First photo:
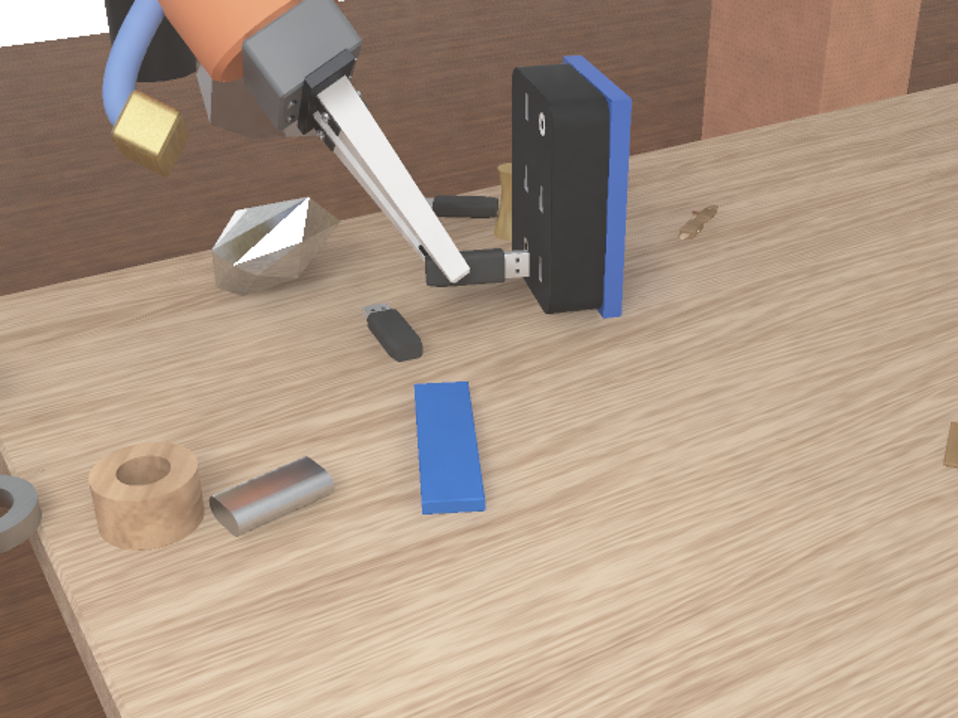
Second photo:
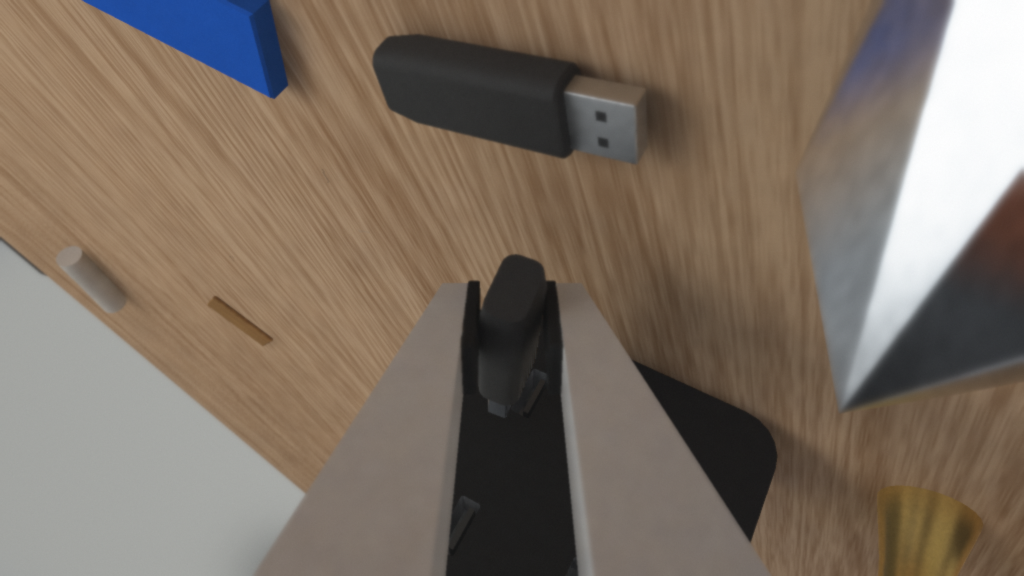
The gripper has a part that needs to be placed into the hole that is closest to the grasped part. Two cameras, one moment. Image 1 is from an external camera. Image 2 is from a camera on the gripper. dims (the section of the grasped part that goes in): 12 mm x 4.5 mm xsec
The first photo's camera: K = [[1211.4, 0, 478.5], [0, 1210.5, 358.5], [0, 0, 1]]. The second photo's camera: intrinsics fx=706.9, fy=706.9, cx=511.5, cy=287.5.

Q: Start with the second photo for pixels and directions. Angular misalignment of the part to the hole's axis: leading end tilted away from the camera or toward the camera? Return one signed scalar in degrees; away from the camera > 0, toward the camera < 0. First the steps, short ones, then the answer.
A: If it were straight, the part would be seen about 24° from end-on
It's seen about 22° from end-on
Its back end leans 24 - 22 = 2° toward the camera, so its leading end points away from the camera
Answer: 2
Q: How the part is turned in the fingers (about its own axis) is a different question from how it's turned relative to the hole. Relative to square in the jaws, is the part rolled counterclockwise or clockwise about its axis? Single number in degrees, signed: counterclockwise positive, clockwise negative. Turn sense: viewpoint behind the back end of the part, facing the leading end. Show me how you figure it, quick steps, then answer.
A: Across its leading end, its midline runs from (497,389) to (515,396)
Square in the fingers, that would run from (496,392) to (515,392)
So it's rolled about 21° clockwise
Answer: -21
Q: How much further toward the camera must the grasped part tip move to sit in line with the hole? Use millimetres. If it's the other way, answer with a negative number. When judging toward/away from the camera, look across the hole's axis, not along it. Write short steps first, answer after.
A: The second photo: leading end at (506,392), hole at (531,392)
The first photo: leading end at (528,263), hole at (540,269)
Let g be the gap along the axis, d the offset away from the second photo's camera, and s the offset to the right in the second photo
s ≈ -6.0 mm
In the second photo it looks -0.2 mm out along the axis: 0.4 g + 0.92 d + 0.04 s = -0.2
In the first photo it looks 5.4 mm out along the axis: 0.97 g - 0.01 d + 0.24 s = 5.4
Solving: g = 7.0 mm, d = -3.0 mm
Answer: -3.0
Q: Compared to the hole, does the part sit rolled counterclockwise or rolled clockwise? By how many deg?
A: counterclockwise, 7 degrees
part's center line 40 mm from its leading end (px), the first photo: (444,269)
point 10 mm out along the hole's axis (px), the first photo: (520,271)
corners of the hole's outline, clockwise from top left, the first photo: (539,254), (542,259), (541,283), (539,278)
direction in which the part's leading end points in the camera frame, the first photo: [0.99, -0.09, 0.14]
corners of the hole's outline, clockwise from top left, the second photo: (533,368), (551,376), (528,418), (510,409)
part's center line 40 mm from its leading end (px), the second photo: (512,310)
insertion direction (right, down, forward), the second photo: [0.01, 0.53, 0.85]
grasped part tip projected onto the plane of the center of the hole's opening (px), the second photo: (506,404)
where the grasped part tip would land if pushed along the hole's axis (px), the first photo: (542,261)
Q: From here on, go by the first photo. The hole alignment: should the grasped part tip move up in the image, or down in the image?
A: down
